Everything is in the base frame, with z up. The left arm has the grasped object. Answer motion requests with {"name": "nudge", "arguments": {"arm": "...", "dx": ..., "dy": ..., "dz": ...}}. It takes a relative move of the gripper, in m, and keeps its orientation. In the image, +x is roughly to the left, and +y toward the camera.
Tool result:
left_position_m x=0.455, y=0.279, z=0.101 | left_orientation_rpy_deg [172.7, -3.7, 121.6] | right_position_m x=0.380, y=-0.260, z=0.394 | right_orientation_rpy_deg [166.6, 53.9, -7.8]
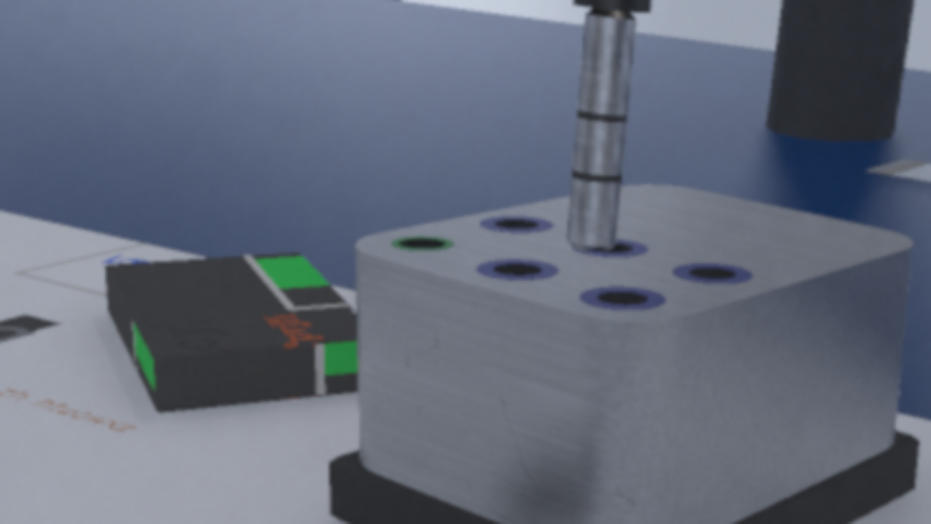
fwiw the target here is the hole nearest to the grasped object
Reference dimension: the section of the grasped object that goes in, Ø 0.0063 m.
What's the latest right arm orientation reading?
[166.6, 53.9, -7.8]
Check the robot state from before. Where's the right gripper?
x=0.380, y=-0.260, z=0.394
